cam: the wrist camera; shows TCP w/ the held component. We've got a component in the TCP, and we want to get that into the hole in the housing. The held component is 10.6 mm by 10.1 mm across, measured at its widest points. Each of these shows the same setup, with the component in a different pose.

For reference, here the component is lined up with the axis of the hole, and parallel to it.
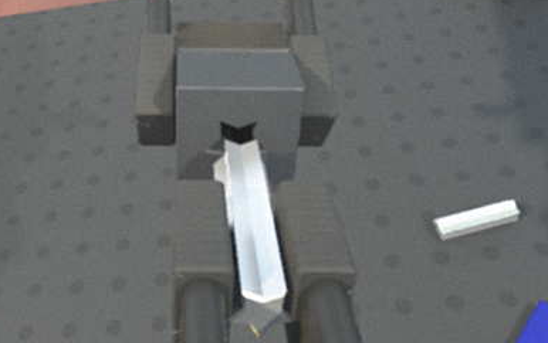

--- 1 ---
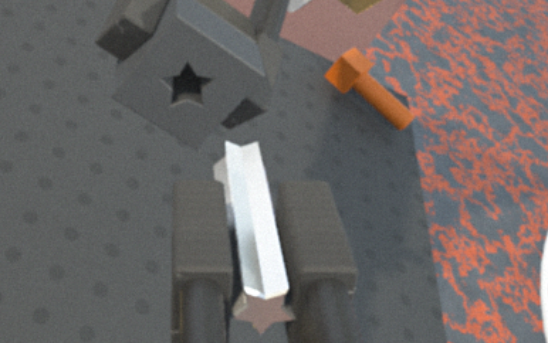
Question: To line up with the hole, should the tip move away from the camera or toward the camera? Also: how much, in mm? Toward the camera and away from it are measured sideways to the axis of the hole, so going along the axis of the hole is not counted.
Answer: Toward, 4.4 mm

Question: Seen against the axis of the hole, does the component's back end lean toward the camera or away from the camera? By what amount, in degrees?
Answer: Toward, 2°

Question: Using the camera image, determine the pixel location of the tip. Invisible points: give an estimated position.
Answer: (239, 158)

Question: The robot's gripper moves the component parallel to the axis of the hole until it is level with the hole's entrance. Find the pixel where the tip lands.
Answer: (230, 98)
